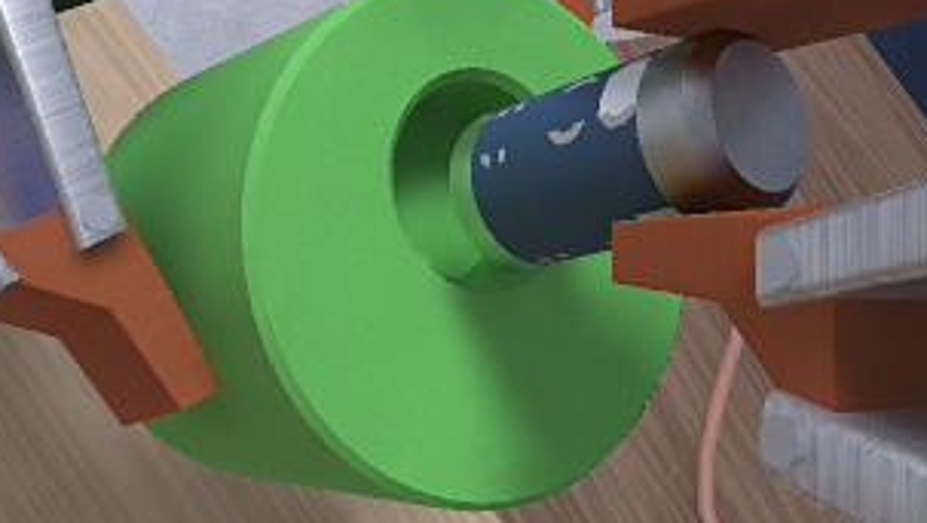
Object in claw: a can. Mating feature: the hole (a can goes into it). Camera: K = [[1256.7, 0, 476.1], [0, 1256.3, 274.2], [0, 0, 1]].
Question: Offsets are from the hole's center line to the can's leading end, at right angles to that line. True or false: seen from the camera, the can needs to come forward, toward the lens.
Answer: False

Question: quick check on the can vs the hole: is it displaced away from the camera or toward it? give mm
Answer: toward the camera, 1.1 mm

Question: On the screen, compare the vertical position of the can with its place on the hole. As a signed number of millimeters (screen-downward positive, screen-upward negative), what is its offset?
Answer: +2.2 mm

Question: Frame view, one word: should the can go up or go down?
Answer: up

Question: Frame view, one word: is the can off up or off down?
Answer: down

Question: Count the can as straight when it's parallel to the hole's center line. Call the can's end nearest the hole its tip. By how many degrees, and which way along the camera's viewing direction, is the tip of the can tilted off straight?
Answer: 6° toward the camera

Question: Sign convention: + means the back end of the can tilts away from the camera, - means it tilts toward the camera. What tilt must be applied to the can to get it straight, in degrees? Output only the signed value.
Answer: -6

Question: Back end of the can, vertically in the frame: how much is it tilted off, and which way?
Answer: 4°, up

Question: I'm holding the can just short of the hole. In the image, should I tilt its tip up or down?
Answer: Up
